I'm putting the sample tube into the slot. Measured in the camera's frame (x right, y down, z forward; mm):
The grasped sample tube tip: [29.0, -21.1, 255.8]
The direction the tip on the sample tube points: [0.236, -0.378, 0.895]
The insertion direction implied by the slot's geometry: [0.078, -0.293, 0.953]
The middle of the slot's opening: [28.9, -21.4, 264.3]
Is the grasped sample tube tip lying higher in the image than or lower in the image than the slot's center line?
higher
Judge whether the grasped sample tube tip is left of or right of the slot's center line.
right
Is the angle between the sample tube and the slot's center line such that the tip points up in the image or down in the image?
up
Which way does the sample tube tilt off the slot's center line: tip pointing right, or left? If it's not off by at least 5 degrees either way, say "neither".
right
